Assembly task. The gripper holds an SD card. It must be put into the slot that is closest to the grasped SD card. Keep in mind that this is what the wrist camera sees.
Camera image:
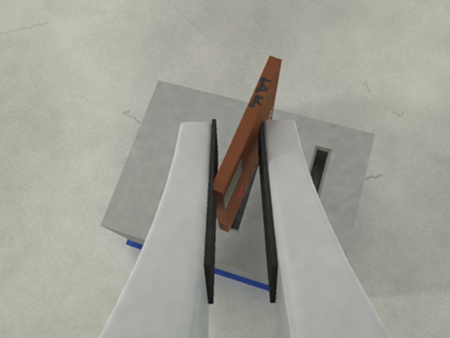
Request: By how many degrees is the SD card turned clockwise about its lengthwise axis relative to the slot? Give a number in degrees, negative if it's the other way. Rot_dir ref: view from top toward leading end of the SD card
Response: +5
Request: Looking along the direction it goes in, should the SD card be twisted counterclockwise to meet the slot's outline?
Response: Yes.
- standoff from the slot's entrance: 8 mm
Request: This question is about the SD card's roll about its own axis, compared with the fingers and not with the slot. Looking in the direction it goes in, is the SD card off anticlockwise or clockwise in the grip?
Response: clockwise
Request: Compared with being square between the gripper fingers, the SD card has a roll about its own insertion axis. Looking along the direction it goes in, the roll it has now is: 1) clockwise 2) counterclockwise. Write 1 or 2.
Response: 1
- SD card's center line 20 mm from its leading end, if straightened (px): (240, 149)
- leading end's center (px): (245, 181)
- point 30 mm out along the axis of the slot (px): (241, 131)
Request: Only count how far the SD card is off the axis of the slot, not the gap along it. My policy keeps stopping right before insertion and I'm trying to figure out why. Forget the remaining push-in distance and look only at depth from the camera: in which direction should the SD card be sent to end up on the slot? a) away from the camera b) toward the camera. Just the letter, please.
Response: a
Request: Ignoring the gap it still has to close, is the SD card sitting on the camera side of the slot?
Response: Yes
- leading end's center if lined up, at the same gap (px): (246, 169)
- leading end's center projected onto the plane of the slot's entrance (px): (246, 190)
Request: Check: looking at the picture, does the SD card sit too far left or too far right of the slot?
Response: Too far left
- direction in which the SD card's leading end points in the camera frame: [0.03, 0.31, 0.95]
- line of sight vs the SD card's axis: 16 degrees
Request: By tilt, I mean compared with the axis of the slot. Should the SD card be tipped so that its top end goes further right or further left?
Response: left
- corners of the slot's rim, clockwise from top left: (256, 132), (267, 135), (238, 230), (226, 226)
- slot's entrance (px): (247, 179)
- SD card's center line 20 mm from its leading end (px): (246, 149)
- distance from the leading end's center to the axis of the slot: 3 mm
